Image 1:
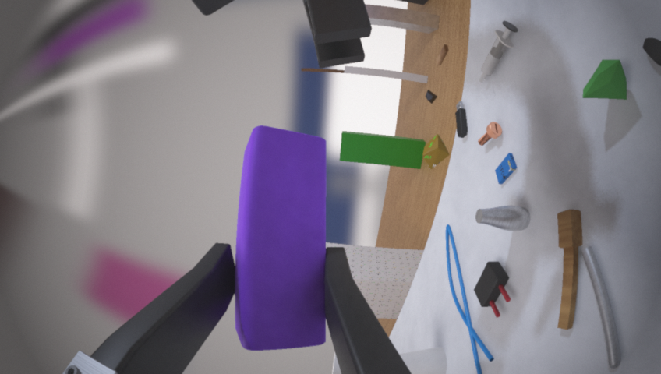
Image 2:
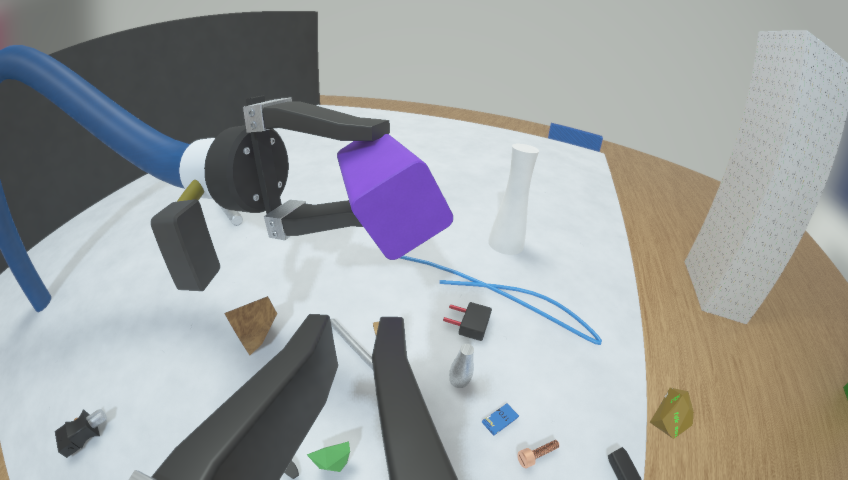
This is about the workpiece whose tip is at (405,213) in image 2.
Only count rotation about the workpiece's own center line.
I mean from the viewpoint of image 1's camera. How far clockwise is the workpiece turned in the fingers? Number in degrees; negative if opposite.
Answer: 26
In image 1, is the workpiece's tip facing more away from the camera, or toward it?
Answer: away
